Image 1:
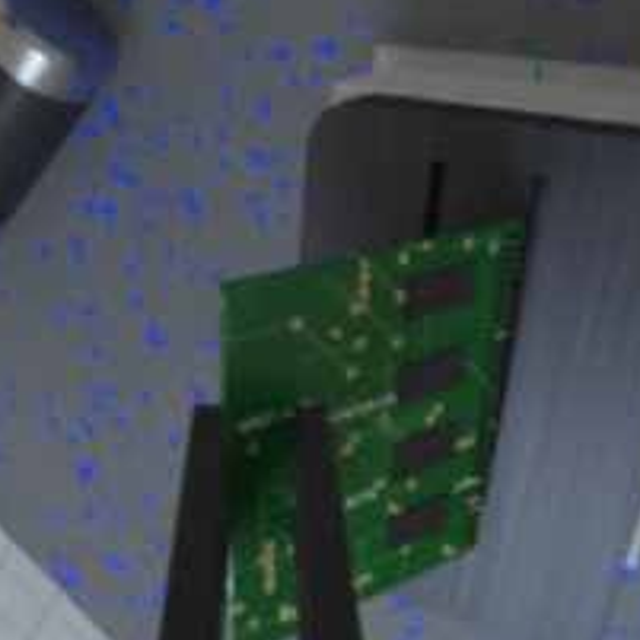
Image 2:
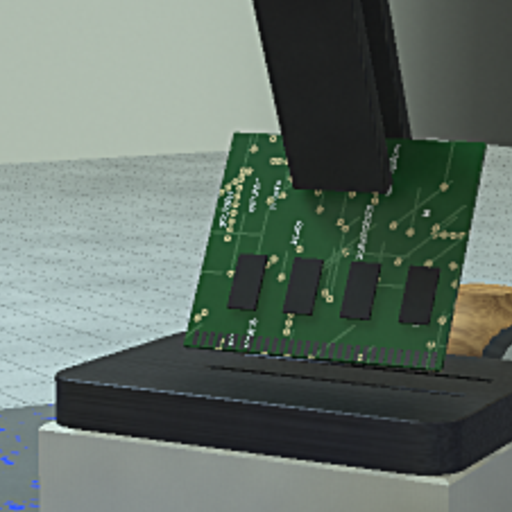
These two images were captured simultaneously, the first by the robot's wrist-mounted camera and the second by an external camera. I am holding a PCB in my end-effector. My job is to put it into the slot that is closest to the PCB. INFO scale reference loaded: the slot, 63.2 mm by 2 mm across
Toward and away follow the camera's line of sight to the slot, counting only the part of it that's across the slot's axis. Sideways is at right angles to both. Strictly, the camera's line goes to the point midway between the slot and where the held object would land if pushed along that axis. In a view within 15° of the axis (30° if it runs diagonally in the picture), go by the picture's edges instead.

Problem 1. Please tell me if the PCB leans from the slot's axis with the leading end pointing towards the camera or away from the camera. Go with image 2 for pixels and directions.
towards
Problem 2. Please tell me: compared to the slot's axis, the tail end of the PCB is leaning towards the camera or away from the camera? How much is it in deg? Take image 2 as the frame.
away, 27°
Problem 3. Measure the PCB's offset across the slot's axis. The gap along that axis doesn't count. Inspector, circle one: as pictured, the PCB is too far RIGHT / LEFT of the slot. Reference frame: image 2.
Left
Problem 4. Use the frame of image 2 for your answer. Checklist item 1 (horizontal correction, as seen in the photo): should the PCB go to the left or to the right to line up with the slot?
Right
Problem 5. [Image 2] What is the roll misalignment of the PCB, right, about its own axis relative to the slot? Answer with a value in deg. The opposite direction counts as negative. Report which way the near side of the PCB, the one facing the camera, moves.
3
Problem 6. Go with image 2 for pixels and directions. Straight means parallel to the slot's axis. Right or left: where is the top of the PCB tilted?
right
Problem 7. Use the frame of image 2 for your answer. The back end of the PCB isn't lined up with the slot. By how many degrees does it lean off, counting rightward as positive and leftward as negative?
+11°
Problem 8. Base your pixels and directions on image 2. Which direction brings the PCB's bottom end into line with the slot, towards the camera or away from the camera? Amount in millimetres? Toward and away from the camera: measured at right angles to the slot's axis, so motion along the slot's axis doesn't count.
towards, 2.8 mm
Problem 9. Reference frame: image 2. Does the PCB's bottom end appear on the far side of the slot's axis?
yes
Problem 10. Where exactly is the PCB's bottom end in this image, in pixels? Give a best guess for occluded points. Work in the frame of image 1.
x=493, y=398
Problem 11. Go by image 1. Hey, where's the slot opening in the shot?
x=506, y=358
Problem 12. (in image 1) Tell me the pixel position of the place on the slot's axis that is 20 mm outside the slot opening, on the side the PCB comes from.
x=477, y=406
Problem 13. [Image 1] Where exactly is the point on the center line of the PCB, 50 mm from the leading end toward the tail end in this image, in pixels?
x=252, y=485
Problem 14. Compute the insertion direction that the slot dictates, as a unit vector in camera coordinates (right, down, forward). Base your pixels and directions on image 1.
[0.46, -0.39, 0.80]
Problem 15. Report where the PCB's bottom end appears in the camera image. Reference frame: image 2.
x=308, y=358
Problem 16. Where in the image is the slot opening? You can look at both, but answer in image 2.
x=331, y=380
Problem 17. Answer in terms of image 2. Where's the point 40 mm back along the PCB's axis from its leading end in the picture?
x=344, y=195
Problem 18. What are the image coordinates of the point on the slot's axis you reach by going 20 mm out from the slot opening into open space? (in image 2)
x=332, y=292
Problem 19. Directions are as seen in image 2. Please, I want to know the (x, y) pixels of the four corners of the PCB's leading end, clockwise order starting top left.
x=187, y=346, x=435, y=369, x=437, y=372, x=189, y=348
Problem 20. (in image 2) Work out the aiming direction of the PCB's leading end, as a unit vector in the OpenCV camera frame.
[-0.21, 0.94, -0.26]
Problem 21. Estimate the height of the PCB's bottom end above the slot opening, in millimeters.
4.3 mm
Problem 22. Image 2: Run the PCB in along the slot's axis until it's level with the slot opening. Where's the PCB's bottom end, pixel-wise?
x=308, y=377
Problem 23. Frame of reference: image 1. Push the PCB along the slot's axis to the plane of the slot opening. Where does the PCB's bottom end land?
x=499, y=388
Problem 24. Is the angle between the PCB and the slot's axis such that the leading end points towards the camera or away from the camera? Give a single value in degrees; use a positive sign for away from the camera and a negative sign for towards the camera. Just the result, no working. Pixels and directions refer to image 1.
-11
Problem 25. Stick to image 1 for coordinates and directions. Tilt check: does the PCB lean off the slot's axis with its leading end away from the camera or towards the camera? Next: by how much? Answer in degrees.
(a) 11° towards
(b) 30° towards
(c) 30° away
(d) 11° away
a
